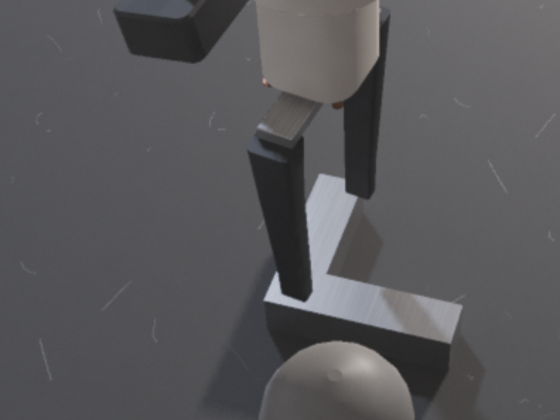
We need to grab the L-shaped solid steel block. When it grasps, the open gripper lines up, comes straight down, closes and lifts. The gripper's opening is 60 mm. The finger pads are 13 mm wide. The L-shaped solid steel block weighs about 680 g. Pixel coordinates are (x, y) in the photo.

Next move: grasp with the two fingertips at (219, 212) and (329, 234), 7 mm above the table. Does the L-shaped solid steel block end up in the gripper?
No.
